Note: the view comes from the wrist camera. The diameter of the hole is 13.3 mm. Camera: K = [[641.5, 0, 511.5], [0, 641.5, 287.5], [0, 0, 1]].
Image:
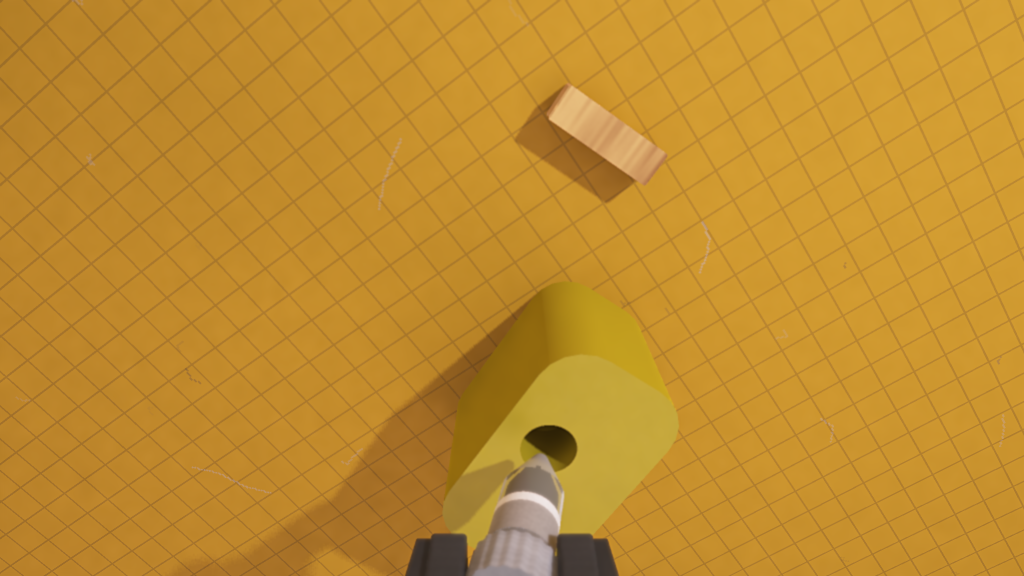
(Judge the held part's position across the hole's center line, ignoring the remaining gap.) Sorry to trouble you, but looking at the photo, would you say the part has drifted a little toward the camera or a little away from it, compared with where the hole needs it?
toward
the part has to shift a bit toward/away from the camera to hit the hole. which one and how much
away, 2 mm
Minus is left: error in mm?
-2 mm
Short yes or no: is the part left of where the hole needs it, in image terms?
Yes
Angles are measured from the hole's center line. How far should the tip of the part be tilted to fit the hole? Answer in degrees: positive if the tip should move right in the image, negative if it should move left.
-10°
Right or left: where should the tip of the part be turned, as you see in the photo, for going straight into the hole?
left
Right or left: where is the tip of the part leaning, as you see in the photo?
right
